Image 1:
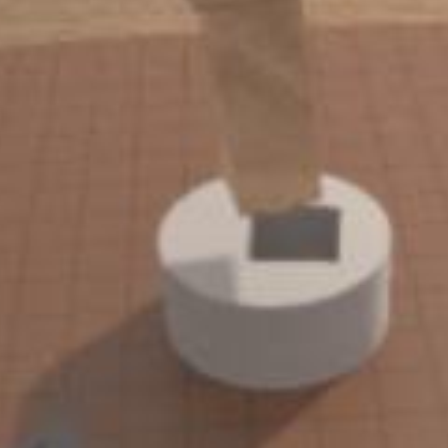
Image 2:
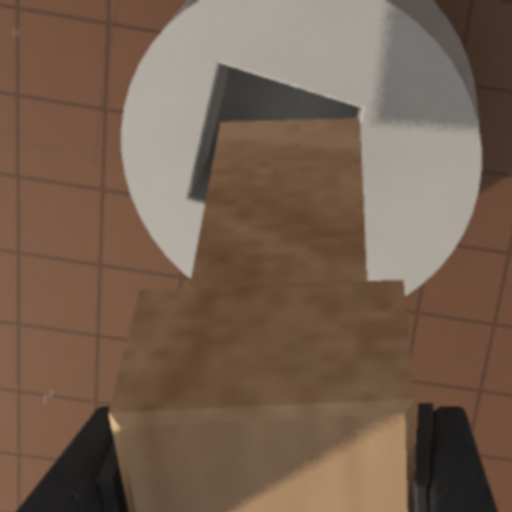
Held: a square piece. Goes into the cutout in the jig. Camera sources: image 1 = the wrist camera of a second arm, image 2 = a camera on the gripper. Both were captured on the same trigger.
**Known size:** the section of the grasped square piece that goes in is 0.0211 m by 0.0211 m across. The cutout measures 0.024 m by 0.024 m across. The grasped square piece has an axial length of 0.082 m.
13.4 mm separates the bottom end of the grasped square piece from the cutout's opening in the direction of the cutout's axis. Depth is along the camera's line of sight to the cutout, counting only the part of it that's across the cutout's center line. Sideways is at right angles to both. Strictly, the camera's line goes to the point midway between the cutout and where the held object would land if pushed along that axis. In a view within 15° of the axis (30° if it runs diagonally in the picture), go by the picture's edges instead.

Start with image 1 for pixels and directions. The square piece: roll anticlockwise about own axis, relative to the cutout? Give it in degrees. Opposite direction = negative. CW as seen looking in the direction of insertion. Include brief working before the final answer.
Across its tip, its midline runs from (236, 201) to (308, 185)
Matched to the cutout, that would run from (236, 195) to (309, 190)
So it's rolled about 18° anticlockwise
Answer: 18
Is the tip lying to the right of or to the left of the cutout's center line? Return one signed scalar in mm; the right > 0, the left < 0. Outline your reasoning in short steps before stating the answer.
Tip at (272, 193), cutout at (293, 232)
Gap along the axis ≈ 13.4 mm
Pushed straight in, it lands at (274, 236)
Its miss has a component of 18.8 px to the left
Scale that way ≈ 3.87 px/mm
Offset = 18.8 / 3.87 = 4.9 mm
Answer: -4.9
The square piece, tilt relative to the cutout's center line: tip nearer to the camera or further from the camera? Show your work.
If it were straight, the square piece would be seen about 56° from end-on
It's seen about 61° from end-on
Its rear end leans 61 - 56 = 5° further from the camera, so its tip points nearer to the camera
Answer: nearer
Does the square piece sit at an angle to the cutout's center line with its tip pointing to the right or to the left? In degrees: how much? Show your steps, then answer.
Tip at (272, 193)
50 mm back along its center line: (248, 8)
If it were straight, that would be at (267, 13)
The difference has a component of 19.0 px to the left
At about 4.33 px/mm, that's 19.0 / 4.33 = 4.4 mm
Its rear end leans asin(4.4 / 50) = 5° that way, so its tip points to the right
Answer: right, 5°
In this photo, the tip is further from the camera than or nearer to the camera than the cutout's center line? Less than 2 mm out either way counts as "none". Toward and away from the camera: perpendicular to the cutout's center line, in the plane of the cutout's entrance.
none
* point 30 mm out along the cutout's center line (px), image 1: (290, 133)
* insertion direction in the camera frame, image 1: [-0.02, 0.75, 0.66]
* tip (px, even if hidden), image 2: (296, 180)
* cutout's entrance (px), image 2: (274, 154)
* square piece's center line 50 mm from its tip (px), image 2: (285, 355)
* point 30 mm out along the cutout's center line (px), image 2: (250, 220)
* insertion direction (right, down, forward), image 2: [-0.02, -0.50, 0.87]
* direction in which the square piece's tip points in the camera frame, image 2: [-0.08, -0.58, 0.81]
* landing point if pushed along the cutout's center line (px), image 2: (304, 152)
